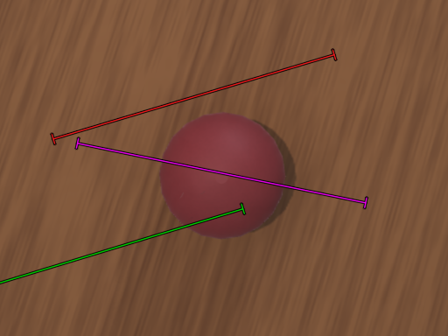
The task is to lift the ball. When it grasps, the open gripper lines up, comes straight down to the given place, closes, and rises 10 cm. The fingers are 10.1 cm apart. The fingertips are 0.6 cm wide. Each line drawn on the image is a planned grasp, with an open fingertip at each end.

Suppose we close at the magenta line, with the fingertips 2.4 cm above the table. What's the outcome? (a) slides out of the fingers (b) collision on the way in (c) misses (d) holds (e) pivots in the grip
d
